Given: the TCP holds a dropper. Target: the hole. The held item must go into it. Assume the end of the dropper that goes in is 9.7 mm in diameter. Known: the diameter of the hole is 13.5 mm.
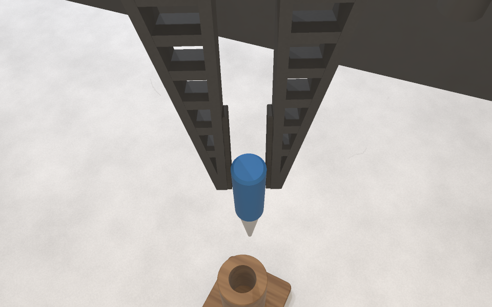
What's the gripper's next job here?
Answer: Swing the dropper's back end 6 degrees further from the camera, pivoting on its leading end. Shift the dropper 4.1 mm to the left and 16.1 mm nearer to the camera. Then slide it straight in.
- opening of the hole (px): [242, 278]
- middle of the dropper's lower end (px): [249, 234]
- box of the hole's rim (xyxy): [228, 265, 256, 293]
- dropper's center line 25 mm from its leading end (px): [249, 217]
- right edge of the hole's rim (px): [256, 278]
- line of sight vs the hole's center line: 17 degrees
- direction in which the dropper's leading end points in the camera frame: [0.01, 0.49, 0.87]
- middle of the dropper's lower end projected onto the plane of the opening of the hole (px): [249, 246]
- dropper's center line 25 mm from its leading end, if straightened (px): [249, 211]
